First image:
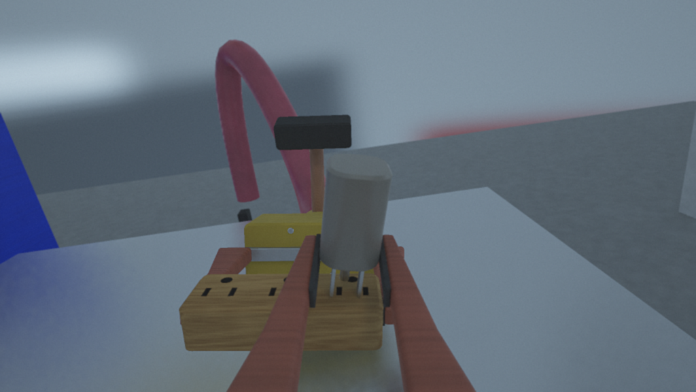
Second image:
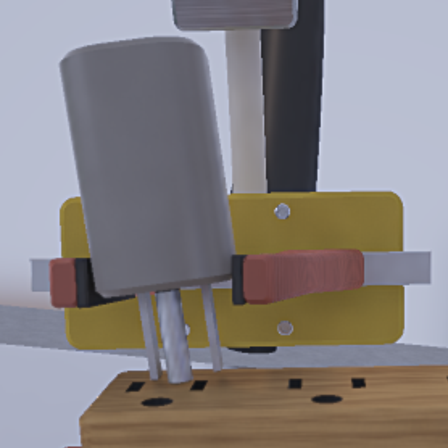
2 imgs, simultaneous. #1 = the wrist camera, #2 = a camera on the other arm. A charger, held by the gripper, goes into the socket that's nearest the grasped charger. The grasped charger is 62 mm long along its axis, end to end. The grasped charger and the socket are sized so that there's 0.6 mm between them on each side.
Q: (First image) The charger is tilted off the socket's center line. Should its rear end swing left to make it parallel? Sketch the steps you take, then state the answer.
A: Tip at (344, 286)
50 mm back along its center line: (356, 191)
If it were straight, that would be at (343, 186)
The difference has a component of 12.9 px right
At about 2.31 px/mm, that's 12.9 / 2.31 = 5.6 mm
Its rear end leans asin(5.6 / 50) = 6° that way, so its tip points left
Answer: Yes
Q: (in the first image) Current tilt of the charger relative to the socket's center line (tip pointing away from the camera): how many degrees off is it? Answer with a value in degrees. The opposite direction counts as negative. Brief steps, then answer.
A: If it were straight, the charger would be seen about 59° from end-on
It's seen about 53° from end-on
Its rear end leans 59 - 53 = 6° toward the camera, so its tip points away from the camera
Answer: 6
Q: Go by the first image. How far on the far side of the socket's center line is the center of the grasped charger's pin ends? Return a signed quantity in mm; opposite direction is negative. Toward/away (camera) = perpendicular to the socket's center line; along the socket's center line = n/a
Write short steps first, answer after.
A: The first image: tip at (344, 286), socket at (352, 285)
The second image: tip at (185, 378), socket at (162, 393)
Let g be the gap along the axis, d the offset away from the first image's camera, and s the offset to the right in the first image
s ≈ -3.8 mm
In the first image it looks -0.6 mm out along the axis: 0.86 g + 0.51 d + 0.01 s = -0.6
In the second image it looks 2.6 mm out along the axis: 0.96 g - 0.27 d + 0.05 s = 2.6
Solving: g = 1.8 mm, d = -4.1 mm
Answer: -4.1
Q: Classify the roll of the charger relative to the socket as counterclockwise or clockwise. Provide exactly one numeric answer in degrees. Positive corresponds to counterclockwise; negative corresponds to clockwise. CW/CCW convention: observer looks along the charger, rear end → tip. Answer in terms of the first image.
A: 3
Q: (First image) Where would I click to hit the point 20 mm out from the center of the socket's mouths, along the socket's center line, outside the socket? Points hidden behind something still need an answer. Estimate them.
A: (352, 248)
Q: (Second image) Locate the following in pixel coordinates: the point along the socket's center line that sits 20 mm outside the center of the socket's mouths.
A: (156, 291)
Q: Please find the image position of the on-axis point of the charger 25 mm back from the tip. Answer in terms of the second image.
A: (165, 253)
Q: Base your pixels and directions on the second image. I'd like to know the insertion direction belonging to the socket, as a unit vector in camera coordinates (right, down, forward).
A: [0.02, 0.97, 0.24]
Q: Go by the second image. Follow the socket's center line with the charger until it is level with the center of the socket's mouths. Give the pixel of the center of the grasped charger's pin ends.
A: (185, 387)
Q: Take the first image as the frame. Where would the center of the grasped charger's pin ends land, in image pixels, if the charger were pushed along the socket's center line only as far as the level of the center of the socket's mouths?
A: (344, 289)
